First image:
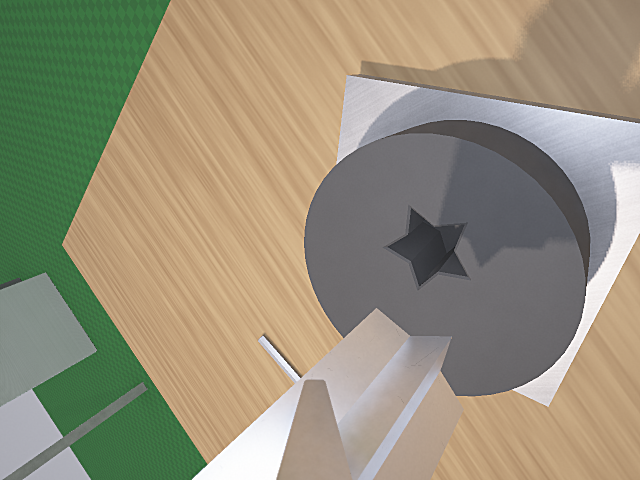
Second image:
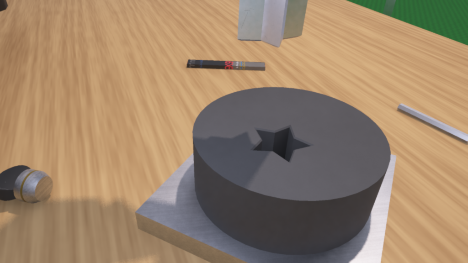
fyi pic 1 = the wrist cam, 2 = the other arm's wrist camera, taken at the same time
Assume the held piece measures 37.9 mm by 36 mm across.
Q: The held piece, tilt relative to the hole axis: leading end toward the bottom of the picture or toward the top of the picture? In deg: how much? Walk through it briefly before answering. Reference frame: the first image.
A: Leading end at [407, 363]
30 mm back along its center line: [359, 426]
If it were straight, that would be at [361, 431]
The difference has a component of 3.6 px toward the top of the picture
At about 2.82 px/mm, that's 3.6 / 2.82 = 1.3 mm
Its back end leans asin(1.3 / 30) = 2° that way, so its leading end points toward the bottom of the picture
Answer: down, 2°

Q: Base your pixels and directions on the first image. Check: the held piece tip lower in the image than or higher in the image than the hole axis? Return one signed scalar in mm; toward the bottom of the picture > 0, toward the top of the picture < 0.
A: 8.3

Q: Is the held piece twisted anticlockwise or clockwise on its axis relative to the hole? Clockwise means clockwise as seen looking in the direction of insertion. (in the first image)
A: anticlockwise
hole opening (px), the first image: [427, 249]
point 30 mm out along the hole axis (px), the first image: [401, 278]
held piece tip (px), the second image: [266, 35]
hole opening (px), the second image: [279, 141]
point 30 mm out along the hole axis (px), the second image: [285, 100]
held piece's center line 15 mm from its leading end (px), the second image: [269, 8]
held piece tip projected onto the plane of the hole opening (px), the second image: [257, 128]
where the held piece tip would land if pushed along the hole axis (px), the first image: [464, 276]
